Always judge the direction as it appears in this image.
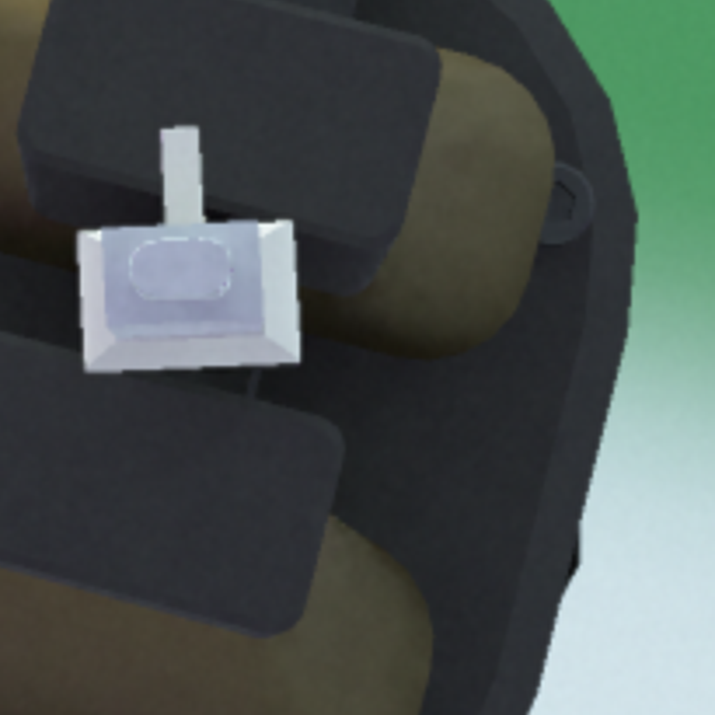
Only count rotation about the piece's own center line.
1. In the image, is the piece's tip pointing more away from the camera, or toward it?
toward
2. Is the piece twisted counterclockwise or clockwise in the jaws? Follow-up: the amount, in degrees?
counterclockwise, 17.6 deg
